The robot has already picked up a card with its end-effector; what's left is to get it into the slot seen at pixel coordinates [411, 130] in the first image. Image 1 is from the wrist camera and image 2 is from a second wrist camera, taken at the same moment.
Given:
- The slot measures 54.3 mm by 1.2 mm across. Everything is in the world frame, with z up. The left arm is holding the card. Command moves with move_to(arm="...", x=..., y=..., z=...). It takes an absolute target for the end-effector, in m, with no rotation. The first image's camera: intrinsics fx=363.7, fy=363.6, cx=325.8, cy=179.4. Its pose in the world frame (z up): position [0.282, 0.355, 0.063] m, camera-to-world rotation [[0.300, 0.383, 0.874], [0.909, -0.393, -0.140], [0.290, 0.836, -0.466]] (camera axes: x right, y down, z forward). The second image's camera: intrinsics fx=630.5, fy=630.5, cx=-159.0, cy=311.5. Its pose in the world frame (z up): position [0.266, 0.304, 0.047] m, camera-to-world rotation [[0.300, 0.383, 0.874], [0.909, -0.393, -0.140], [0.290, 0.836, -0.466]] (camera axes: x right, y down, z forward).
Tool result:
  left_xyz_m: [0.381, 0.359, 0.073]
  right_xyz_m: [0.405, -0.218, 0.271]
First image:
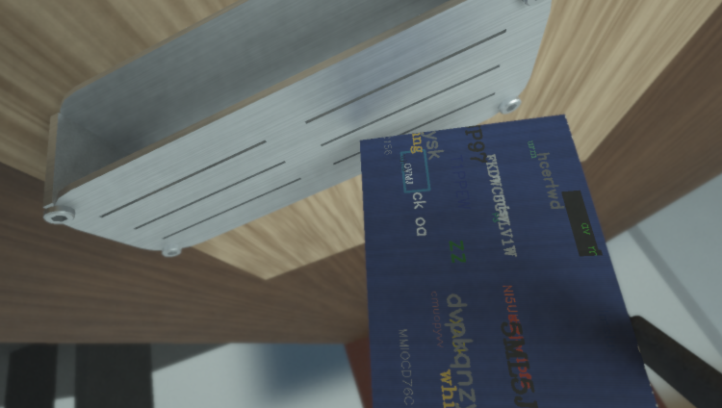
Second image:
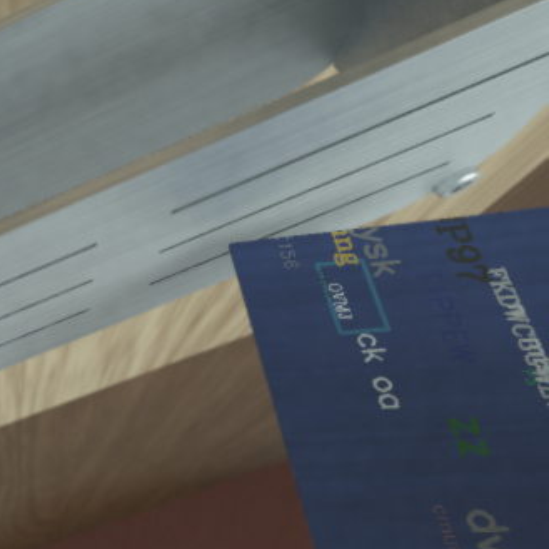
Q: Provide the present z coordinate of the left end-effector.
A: 0.073 m
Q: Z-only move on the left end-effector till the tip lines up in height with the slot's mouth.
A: move_to(arm="left", x=0.381, y=0.359, z=0.063)
